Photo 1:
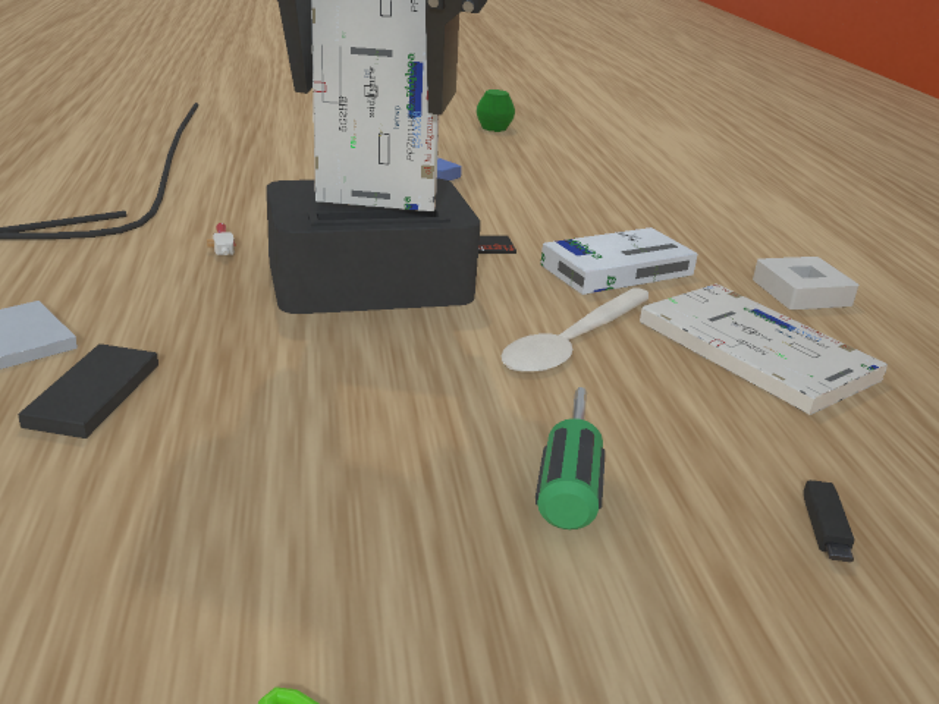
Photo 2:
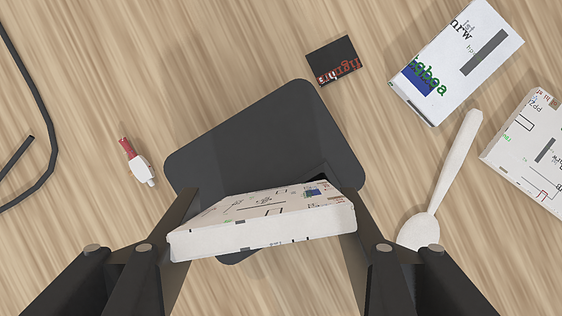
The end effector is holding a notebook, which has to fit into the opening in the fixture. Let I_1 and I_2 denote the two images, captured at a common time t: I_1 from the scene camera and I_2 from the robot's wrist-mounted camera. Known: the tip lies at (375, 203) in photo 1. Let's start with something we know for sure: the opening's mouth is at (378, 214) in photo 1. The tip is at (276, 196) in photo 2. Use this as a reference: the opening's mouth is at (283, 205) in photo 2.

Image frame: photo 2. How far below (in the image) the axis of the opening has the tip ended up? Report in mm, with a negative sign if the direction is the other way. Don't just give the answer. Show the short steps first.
Tip at (276, 196), opening at (283, 205)
Gap along the axis ≈ 3.2 mm
Pushed straight in, it lands at (277, 195)
Its miss has a component of 9.9 px up in the image
Scale that way ≈ 1.71 px/mm
Offset = 9.9 / 1.71 = 5.8 mm
Answer: -5.8
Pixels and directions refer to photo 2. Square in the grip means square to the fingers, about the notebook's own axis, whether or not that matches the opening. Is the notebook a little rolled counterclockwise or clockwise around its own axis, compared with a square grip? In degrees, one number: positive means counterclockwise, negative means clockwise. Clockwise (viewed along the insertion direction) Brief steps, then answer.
Across its tip, its midline runs from (226, 205) to (328, 187)
Square in the fingers, that would run from (225, 196) to (328, 196)
So it's rolled about 10° counterclockwise
Answer: +10
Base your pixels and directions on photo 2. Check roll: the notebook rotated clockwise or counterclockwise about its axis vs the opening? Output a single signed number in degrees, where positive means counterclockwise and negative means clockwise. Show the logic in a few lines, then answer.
Across its tip, its midline runs from (226, 205) to (328, 187)
Matched to the opening, that would run from (232, 222) to (321, 169)
So it's rolled about 21° clockwise
Answer: -21
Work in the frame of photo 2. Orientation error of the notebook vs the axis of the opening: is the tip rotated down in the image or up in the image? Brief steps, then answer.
Tip at (276, 196)
50 mm back along its center line: (271, 208)
If it were straight, that would be at (274, 212)
The difference has a component of 3.4 px up in the image
At about 2.24 px/mm, that's 3.4 / 2.24 = 1.5 mm
Its tail end leans asin(1.5 / 50) = 2° that way, so its tip points down in the image
Answer: Down
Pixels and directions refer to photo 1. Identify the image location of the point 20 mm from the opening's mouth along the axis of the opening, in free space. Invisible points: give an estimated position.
(379, 175)
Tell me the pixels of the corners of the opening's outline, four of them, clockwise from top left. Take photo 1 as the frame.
(316, 212), (435, 209), (440, 216), (318, 220)
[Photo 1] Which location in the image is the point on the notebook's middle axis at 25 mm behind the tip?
(376, 153)
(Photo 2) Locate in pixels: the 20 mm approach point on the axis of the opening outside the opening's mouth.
(283, 211)
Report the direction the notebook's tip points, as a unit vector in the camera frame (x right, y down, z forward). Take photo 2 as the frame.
[0.04, -0.01, 1.00]
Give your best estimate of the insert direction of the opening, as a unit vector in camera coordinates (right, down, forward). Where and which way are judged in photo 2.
[0.01, -0.04, 1.00]
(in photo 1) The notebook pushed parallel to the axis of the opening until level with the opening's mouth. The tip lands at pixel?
(375, 209)
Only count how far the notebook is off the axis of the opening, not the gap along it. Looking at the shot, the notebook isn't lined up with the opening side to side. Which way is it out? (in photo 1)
Left
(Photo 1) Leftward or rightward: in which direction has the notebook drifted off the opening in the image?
Leftward
